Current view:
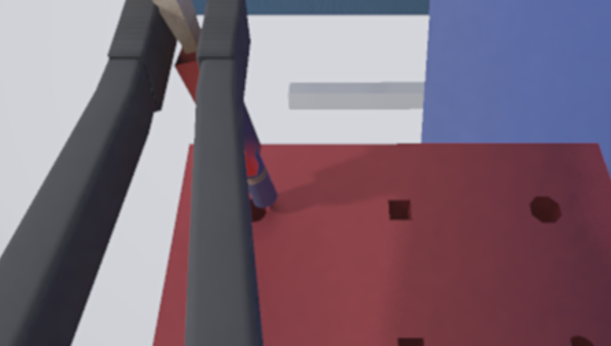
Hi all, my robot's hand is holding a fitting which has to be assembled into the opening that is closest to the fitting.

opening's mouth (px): (254, 209)
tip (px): (266, 198)
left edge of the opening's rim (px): (241, 212)
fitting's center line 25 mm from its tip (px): (230, 122)
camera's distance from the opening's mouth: 16.4 cm
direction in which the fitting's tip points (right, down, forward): [0.26, 0.81, 0.53]
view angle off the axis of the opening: 30 degrees
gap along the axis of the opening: 3.1 mm
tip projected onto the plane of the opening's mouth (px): (267, 205)
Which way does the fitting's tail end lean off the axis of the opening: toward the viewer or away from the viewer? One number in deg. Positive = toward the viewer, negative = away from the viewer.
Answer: -16
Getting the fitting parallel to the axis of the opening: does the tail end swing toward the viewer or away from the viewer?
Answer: toward
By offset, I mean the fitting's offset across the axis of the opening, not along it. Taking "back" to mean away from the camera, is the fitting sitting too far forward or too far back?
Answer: too far back
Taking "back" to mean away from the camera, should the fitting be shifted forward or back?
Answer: forward
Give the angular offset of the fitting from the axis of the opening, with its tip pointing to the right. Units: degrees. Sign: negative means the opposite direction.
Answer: 12
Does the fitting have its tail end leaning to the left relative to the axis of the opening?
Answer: yes
